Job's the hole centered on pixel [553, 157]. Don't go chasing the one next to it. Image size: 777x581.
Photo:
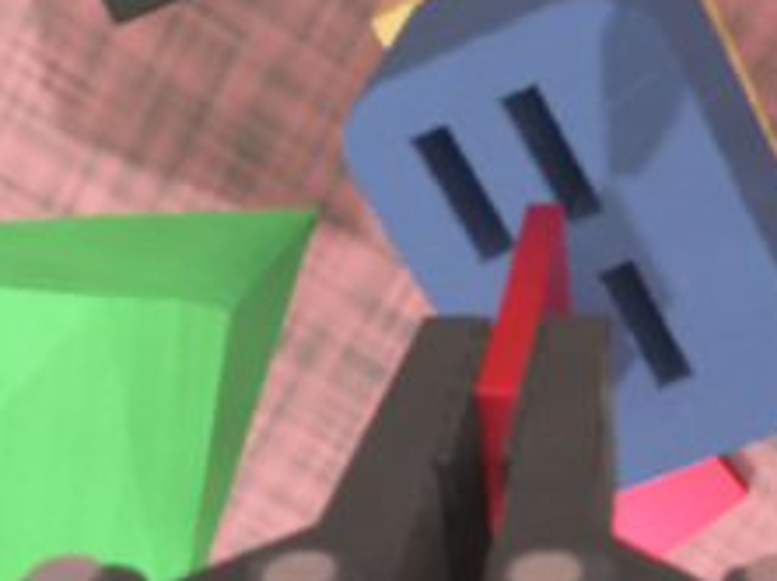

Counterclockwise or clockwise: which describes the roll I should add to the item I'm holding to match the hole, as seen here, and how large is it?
Counterclockwise, 24°.
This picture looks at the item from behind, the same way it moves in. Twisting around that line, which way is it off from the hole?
Clockwise.
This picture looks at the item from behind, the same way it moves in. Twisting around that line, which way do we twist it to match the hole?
Counterclockwise.
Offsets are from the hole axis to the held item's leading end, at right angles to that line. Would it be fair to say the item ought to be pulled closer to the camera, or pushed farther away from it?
pulled
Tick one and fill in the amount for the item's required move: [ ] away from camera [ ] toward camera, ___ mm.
Toward camera, 5.0 mm
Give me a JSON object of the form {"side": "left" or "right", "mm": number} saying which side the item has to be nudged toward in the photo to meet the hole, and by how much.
{"side": "left", "mm": 2.9}
